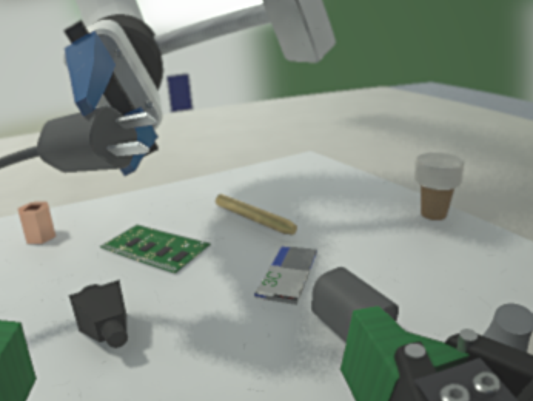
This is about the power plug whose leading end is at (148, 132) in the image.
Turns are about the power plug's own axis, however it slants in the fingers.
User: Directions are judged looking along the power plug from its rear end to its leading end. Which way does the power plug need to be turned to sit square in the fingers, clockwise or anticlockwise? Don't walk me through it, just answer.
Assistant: anticlockwise

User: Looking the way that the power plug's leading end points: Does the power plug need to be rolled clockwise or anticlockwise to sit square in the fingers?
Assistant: anticlockwise

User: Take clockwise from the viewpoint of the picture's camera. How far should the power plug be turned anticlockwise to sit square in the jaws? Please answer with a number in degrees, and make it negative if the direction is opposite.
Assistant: -23

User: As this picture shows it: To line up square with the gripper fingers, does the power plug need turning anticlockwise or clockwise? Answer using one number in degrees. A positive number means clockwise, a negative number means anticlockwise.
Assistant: 23

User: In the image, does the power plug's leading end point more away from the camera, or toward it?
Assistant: toward
